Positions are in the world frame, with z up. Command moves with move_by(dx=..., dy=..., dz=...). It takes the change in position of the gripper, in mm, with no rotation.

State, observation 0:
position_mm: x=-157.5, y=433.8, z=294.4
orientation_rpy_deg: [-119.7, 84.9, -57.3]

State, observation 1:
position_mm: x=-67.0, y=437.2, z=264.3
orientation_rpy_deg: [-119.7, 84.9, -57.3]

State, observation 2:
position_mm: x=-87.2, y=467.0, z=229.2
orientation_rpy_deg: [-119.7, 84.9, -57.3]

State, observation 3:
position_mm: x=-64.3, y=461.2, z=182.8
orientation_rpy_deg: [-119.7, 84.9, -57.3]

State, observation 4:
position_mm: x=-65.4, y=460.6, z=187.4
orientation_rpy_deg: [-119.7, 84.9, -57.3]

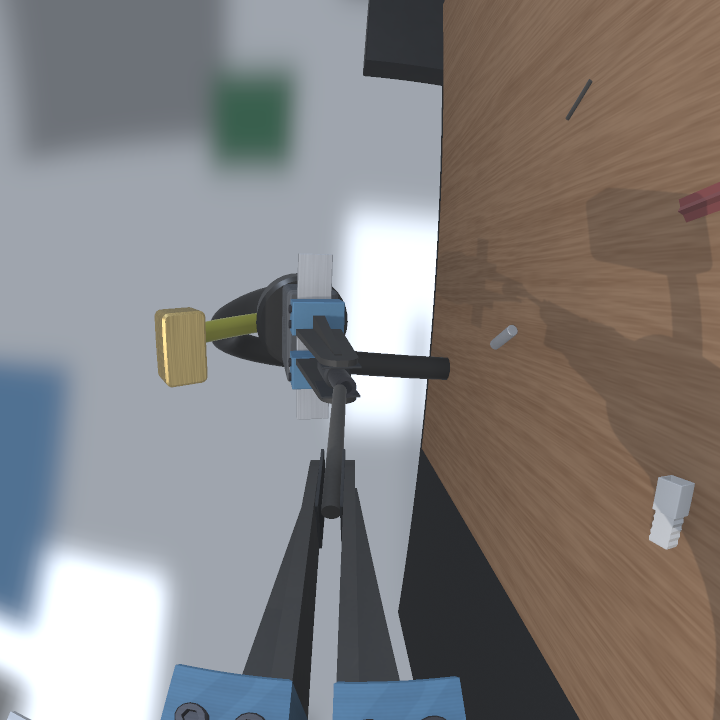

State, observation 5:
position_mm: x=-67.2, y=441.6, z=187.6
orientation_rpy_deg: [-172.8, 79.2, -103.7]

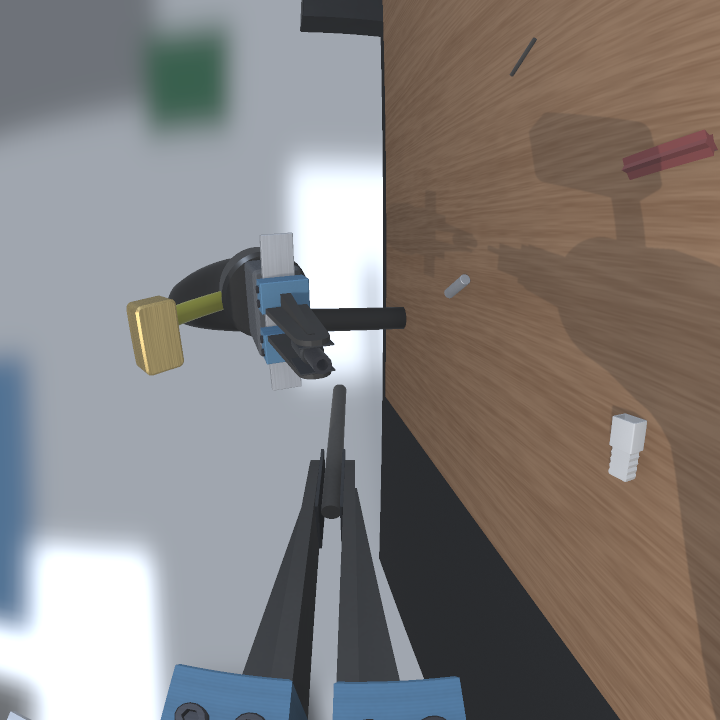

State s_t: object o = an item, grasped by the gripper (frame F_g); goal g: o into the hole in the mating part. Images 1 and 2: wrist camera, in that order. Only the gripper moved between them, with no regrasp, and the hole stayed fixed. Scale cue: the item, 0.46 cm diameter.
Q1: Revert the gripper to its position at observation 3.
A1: move_by(dx=2.9, dy=19.6, dz=-4.8)
